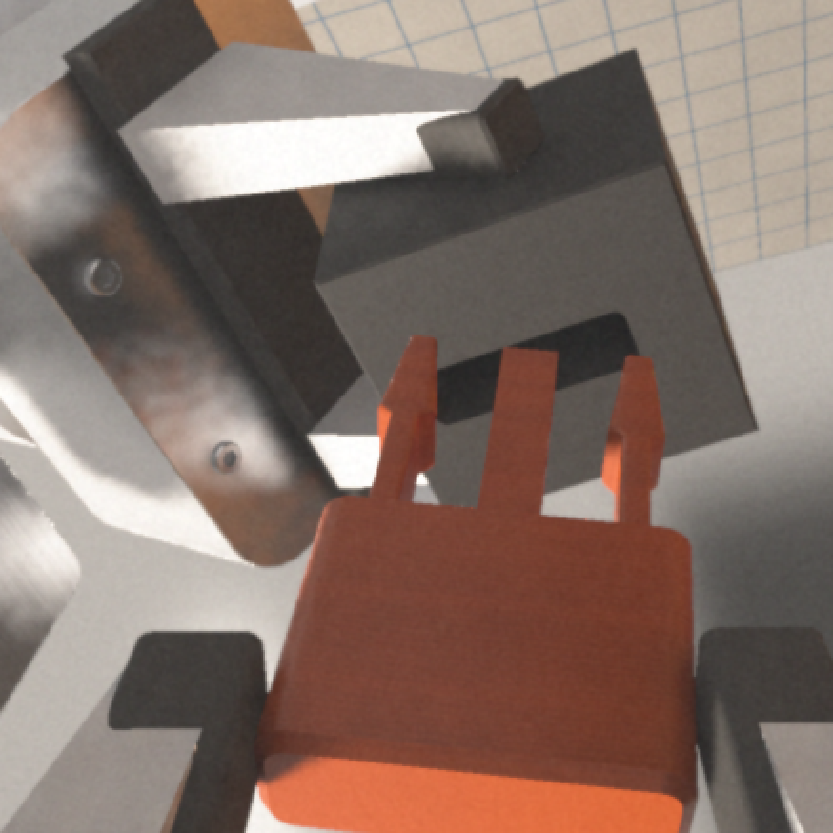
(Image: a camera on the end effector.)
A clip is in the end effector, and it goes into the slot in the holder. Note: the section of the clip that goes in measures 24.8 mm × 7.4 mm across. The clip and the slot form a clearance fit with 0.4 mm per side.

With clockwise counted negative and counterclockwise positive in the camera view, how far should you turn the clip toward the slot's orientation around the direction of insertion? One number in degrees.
+24°
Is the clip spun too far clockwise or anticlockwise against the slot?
clockwise
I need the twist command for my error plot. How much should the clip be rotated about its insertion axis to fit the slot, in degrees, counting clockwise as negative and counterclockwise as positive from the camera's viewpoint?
24°
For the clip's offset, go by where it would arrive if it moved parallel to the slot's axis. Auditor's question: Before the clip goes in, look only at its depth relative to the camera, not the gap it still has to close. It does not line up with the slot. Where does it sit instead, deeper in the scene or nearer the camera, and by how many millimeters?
Nearer the camera, 15.6 mm
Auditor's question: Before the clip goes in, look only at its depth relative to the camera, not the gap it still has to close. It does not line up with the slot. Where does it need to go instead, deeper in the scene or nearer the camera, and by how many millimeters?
Deeper in the scene, 15.6 mm
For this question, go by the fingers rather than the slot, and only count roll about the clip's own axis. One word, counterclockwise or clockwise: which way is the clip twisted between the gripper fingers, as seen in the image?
clockwise
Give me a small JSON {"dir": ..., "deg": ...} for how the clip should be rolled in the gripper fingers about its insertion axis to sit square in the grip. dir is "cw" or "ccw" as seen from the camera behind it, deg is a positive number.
{"dir": "ccw", "deg": 2}
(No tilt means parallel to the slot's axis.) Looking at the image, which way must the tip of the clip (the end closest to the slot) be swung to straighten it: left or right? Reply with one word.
left
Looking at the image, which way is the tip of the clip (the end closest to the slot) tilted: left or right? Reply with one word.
right
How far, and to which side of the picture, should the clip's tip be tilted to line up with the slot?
7° to the left
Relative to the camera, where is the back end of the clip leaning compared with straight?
Away from the camera
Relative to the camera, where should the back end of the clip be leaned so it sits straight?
Toward the camera
